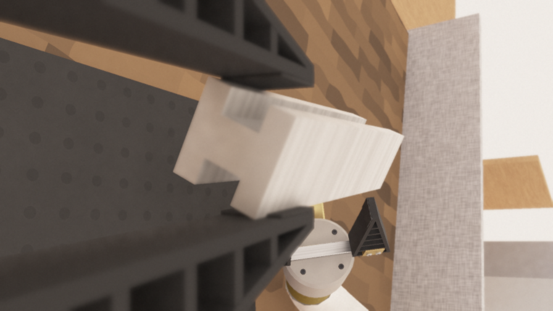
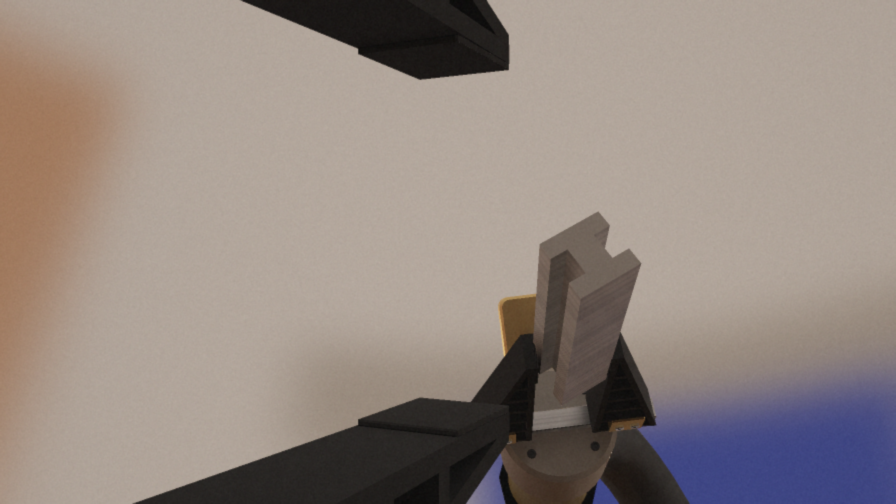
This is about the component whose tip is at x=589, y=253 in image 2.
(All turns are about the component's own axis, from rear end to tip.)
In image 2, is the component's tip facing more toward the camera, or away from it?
Toward
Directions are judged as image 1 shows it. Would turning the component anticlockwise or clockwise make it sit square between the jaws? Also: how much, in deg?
Anticlockwise, 25°
